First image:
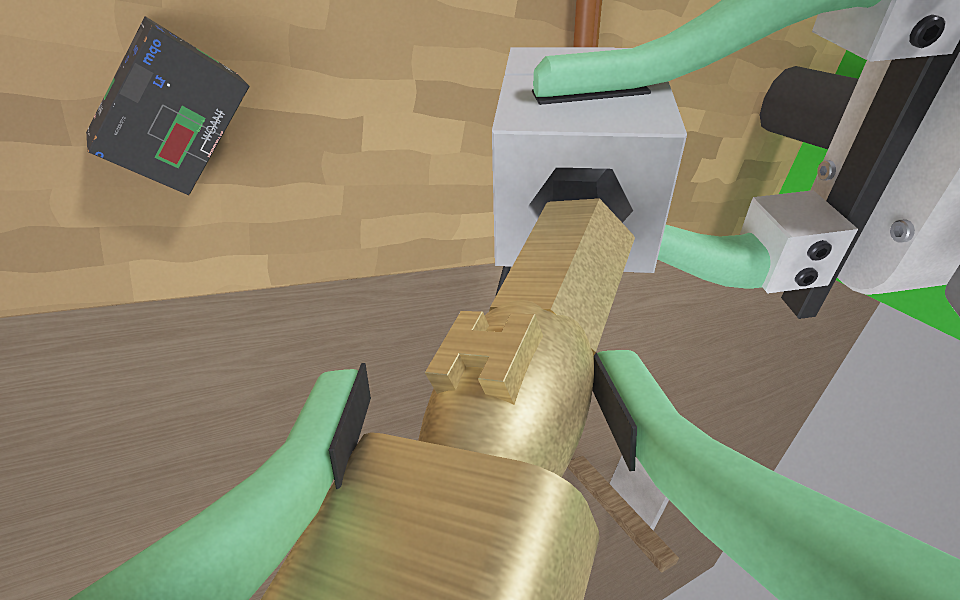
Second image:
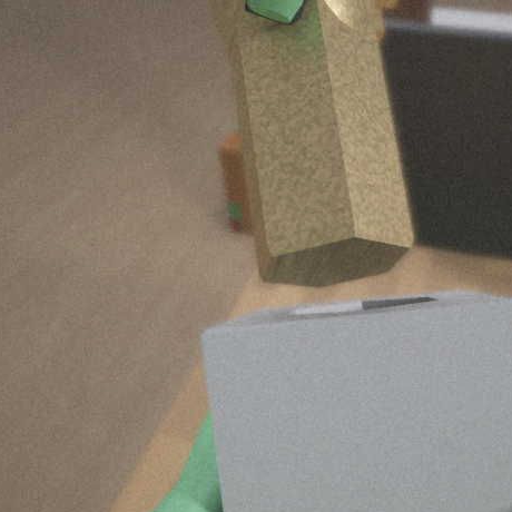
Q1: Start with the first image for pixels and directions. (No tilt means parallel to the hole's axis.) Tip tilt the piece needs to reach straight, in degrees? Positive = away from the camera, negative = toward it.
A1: +2°

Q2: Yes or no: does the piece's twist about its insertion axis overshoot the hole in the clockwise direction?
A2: No

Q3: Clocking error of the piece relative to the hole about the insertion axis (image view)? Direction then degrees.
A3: CCW 17 deg

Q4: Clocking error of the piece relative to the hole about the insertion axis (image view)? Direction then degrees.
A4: CCW 17 deg

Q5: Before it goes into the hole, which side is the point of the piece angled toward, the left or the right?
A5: It's angled toward the right.

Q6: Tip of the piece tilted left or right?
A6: Right

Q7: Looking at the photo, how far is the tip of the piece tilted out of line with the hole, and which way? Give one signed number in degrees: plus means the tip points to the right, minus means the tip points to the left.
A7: 16°

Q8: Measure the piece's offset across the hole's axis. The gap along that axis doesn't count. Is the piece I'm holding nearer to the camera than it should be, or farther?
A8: It's farther than it should be.
